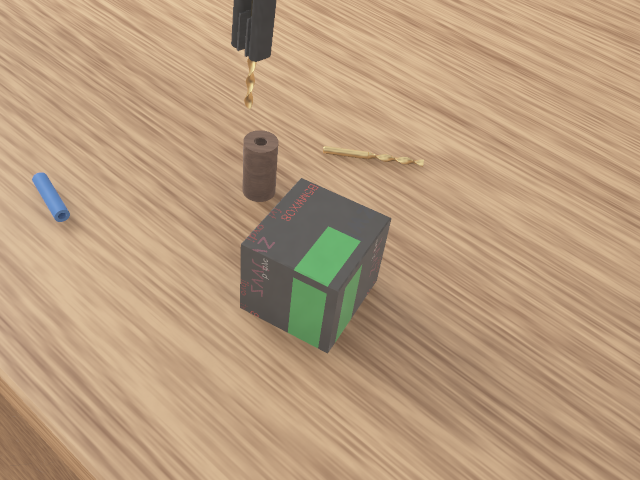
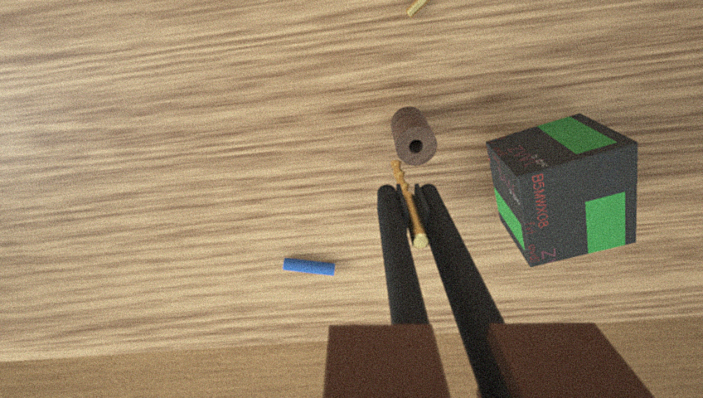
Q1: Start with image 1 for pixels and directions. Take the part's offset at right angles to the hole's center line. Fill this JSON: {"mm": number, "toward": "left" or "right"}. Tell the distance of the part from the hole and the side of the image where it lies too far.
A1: {"mm": 7, "toward": "left"}
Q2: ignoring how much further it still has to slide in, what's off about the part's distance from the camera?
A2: it's too far
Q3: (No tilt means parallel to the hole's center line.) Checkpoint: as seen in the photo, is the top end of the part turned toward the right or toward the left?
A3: right
